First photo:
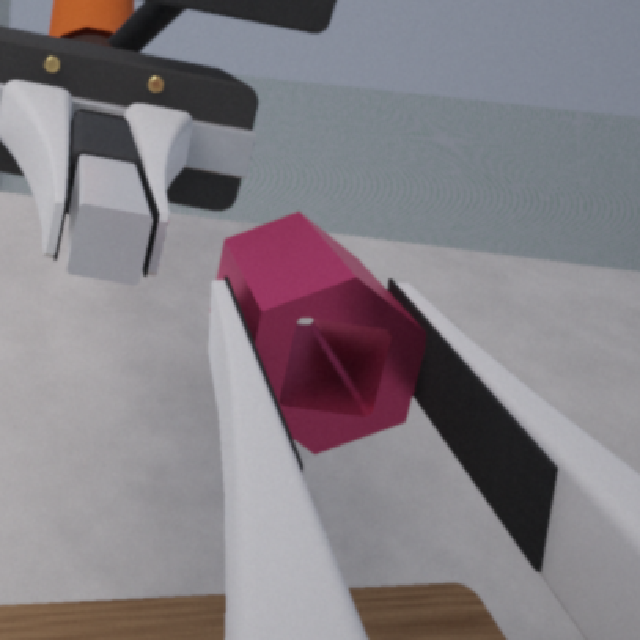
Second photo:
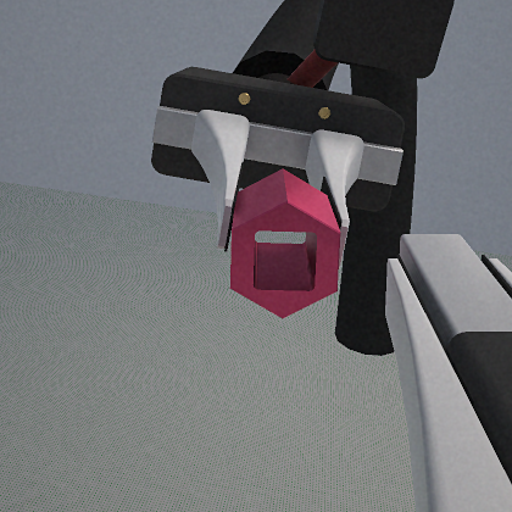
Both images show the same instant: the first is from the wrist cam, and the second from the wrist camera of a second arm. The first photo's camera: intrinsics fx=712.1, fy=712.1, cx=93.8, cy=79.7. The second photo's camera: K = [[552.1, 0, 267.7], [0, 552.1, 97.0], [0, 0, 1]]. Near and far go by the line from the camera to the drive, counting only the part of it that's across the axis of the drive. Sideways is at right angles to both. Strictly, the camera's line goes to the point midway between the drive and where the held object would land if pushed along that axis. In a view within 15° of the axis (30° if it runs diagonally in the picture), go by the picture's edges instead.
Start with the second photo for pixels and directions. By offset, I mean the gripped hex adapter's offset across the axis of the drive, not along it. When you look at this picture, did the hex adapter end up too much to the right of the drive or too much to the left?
left

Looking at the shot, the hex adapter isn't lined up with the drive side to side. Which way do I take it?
Right

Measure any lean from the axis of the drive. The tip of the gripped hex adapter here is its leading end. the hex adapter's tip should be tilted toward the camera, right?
no

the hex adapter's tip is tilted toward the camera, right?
yes
